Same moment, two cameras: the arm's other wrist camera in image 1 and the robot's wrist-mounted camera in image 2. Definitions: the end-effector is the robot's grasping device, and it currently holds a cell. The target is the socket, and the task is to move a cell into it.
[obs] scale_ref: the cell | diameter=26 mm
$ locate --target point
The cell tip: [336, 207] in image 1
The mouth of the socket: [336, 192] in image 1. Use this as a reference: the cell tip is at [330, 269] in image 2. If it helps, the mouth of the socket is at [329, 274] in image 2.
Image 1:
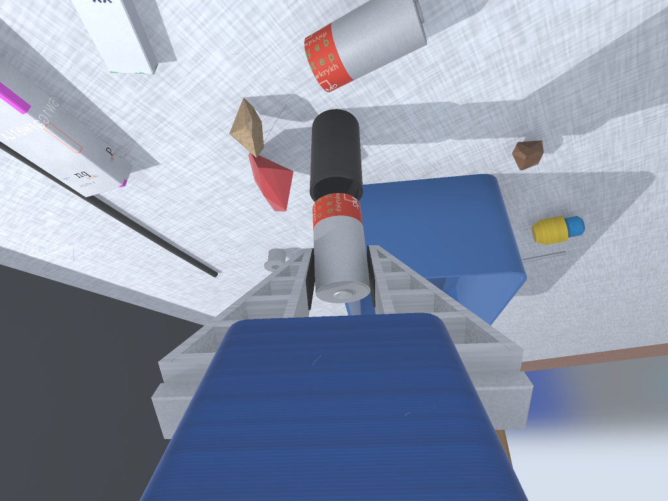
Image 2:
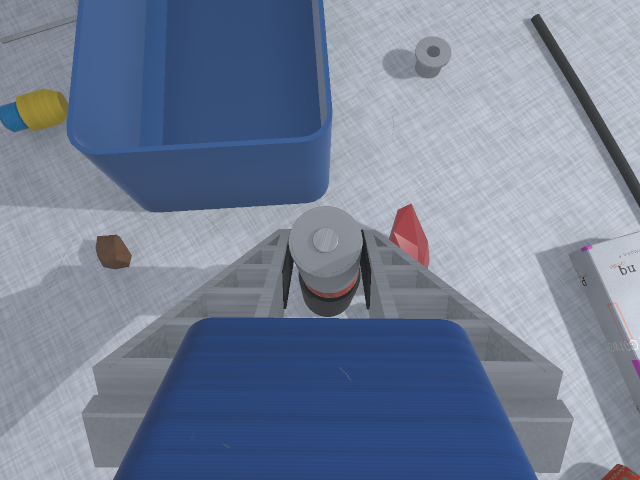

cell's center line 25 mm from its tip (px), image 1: [339, 247]
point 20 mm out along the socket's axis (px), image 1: [336, 222]
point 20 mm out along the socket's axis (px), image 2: [330, 265]
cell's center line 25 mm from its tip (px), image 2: [328, 257]
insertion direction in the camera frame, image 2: [0.00, 0.28, 0.96]
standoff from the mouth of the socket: 10 mm
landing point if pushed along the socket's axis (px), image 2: [329, 274]
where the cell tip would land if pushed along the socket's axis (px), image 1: [336, 192]
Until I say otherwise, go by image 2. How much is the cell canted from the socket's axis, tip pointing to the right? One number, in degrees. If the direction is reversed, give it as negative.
3
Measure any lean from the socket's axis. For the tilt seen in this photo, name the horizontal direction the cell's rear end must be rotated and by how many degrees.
Right, 3°
